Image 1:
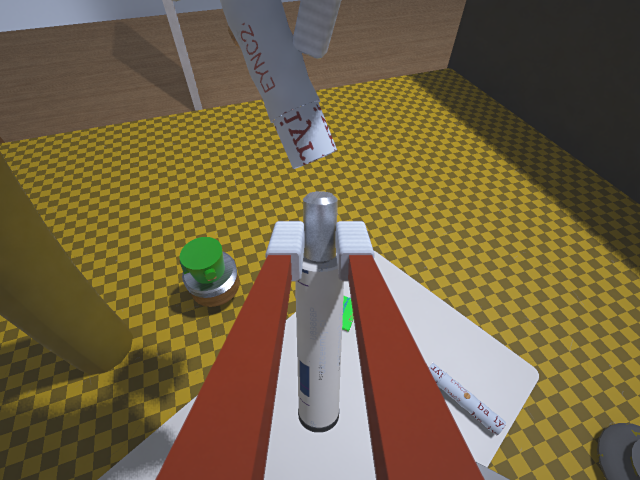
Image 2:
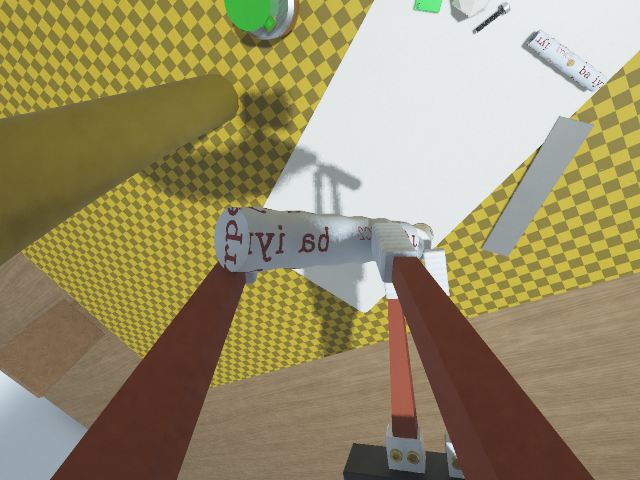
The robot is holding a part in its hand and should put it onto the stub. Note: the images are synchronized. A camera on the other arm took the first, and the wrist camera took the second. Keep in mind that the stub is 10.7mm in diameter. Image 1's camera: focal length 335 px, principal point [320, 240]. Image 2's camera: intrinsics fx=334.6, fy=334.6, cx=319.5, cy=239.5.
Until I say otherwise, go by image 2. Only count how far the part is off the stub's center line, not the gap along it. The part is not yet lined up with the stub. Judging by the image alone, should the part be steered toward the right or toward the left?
Toward the right
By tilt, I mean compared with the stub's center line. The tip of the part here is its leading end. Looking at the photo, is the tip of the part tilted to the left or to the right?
To the right.
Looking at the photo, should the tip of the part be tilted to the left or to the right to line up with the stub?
To the left.
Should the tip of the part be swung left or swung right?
It should be swung left.
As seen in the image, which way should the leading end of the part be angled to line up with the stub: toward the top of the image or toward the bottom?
top
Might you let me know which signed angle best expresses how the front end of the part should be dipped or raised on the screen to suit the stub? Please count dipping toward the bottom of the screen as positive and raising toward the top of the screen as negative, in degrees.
-4°
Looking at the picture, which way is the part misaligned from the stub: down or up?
Up
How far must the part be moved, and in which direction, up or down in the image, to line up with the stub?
5 mm down
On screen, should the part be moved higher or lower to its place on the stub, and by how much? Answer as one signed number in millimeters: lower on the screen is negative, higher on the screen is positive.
-5 mm
